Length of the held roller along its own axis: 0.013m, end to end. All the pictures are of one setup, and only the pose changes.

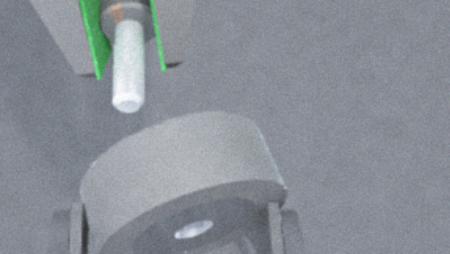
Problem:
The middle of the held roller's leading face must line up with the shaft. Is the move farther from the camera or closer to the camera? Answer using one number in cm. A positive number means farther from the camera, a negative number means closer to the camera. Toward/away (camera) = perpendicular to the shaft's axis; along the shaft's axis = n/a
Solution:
-0.13
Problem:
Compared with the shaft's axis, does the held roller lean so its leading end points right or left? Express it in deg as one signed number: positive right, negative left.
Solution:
-18
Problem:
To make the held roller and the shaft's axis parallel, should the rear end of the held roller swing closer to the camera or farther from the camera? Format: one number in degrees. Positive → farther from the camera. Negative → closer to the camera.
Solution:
-2
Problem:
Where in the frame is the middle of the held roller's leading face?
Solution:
[169, 164]

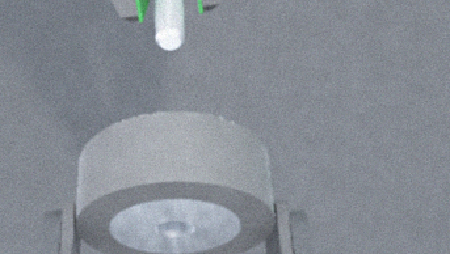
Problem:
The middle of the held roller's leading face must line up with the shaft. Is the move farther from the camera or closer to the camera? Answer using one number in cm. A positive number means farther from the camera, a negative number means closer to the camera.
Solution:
0.00
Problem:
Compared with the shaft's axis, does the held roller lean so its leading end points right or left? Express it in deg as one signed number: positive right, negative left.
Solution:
0
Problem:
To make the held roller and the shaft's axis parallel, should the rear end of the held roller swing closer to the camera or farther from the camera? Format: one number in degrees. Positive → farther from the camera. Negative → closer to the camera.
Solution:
0
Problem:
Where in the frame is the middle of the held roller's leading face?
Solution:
[173, 163]

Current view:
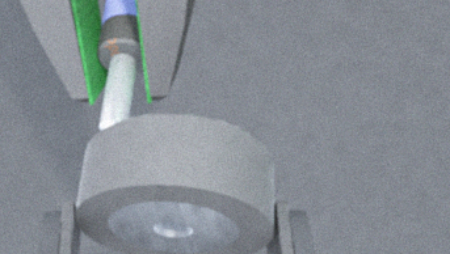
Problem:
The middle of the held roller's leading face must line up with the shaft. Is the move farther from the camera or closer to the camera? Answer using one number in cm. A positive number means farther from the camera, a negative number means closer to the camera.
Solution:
+1.11
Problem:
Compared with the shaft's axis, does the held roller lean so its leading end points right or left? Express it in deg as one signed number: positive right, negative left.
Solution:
-1
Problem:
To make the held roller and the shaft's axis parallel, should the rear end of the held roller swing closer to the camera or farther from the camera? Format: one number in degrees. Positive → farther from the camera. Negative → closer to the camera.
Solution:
-1
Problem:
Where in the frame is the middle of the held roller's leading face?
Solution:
[178, 163]

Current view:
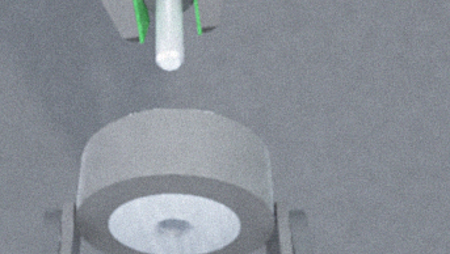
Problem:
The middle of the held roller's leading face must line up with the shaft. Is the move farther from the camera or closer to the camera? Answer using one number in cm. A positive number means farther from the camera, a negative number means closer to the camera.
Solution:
+0.52
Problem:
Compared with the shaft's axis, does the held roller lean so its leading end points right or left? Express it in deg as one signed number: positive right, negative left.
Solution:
+2
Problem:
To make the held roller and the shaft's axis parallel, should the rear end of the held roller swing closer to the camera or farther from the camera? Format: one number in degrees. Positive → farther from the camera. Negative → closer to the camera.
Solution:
+3
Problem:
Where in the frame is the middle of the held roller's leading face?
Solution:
[175, 164]
